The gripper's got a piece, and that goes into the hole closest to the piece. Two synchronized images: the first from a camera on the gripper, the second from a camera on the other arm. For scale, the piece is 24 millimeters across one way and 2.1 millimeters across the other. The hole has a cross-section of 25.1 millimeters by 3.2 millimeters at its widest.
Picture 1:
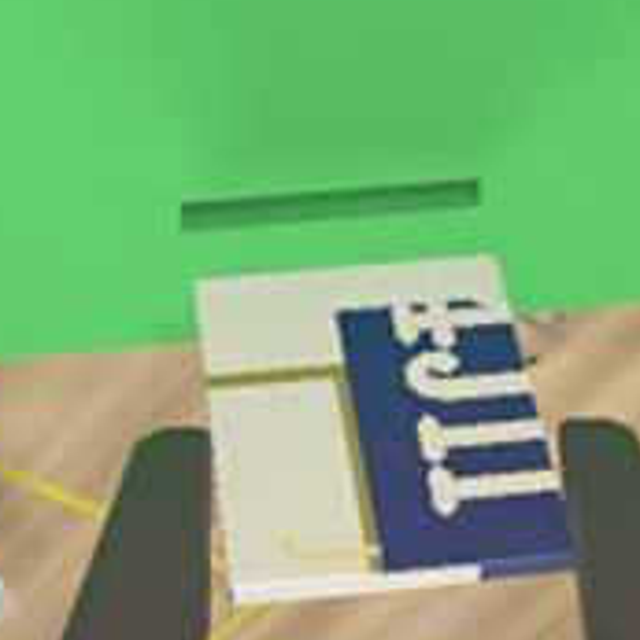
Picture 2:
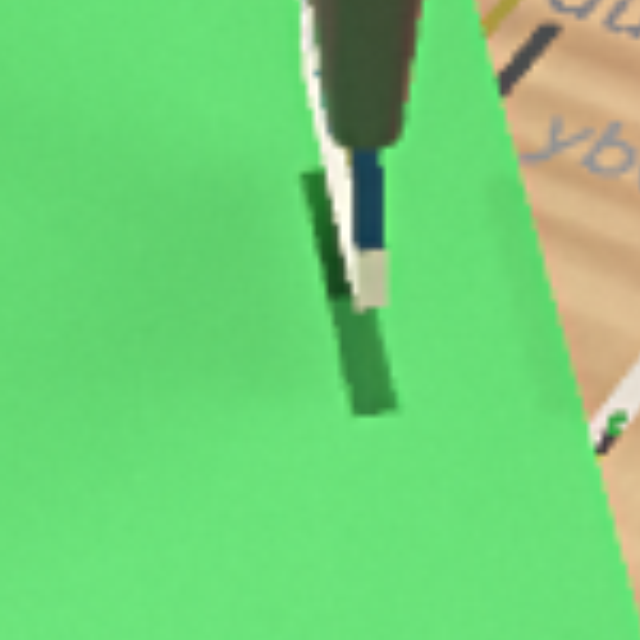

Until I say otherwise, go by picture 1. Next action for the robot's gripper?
It's lined up and straight, so slide it straight in.
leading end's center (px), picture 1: (345, 275)
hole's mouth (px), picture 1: (331, 208)
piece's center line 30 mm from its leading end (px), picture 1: (400, 559)
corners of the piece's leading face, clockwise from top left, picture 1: (194, 279), (493, 253), (491, 273), (196, 298)
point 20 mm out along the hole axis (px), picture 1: (364, 373)
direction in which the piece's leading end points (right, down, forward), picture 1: [-0.11, -0.68, 0.72]
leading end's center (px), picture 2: (344, 188)
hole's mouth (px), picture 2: (349, 284)
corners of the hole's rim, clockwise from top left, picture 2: (300, 168), (344, 163), (399, 407), (354, 413)
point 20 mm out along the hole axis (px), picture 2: (336, 52)
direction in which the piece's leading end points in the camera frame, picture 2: [-0.01, 0.54, 0.84]
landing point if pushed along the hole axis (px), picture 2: (349, 284)
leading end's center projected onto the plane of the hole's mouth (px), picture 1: (331, 208)

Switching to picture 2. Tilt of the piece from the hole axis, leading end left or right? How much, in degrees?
0°
